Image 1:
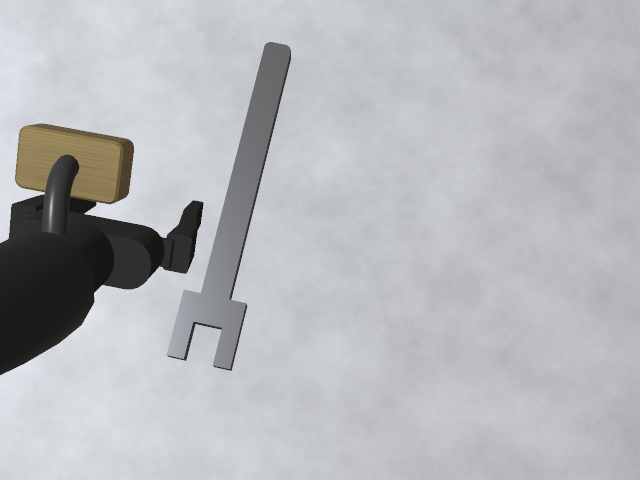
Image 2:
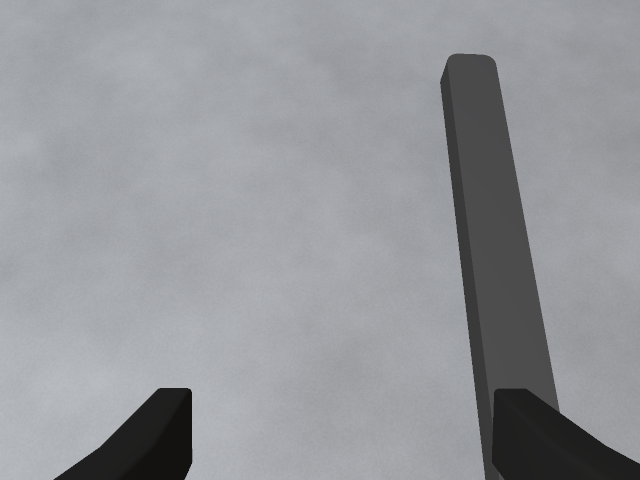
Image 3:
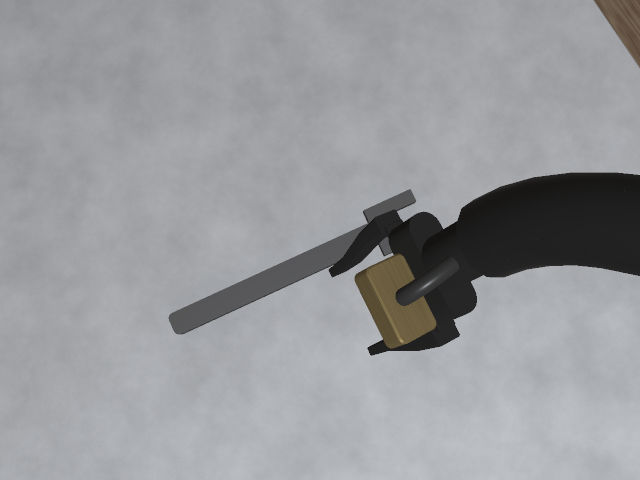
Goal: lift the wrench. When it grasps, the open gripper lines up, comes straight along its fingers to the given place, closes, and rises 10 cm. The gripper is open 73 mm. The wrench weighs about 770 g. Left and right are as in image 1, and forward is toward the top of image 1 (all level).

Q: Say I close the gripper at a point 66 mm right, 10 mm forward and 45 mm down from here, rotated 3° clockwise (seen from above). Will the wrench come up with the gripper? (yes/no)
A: yes
